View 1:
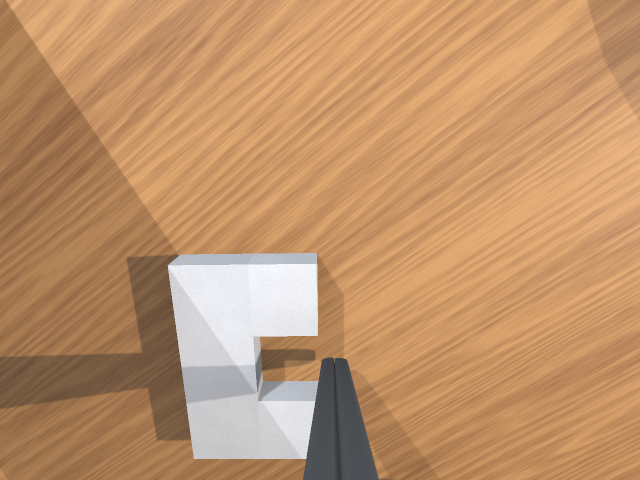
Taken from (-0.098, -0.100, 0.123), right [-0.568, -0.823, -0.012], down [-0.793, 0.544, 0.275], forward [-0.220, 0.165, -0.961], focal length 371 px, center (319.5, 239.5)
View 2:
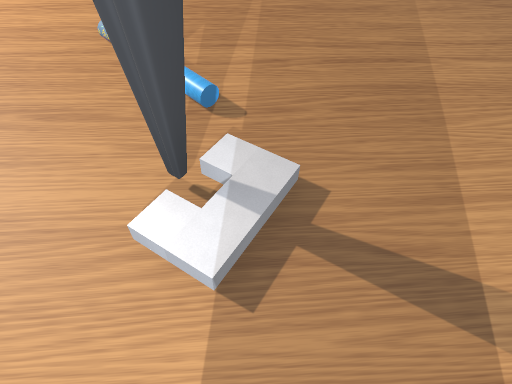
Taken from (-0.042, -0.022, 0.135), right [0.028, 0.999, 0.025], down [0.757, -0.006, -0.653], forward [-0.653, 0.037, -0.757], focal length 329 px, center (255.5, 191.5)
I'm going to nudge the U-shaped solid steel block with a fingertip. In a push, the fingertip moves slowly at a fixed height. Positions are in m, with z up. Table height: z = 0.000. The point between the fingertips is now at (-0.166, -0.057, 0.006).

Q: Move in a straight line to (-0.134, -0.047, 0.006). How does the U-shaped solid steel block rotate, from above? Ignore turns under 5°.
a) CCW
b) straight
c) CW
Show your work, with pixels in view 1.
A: The push goes from (334, 363) to (259, 312).
In view 1, it goes mostly left.
The center of mass is at (246, 360).
The push's line passes above the center of mass.
Pushing left, above the center of mass, turns it counterclockwise.
Answer: a
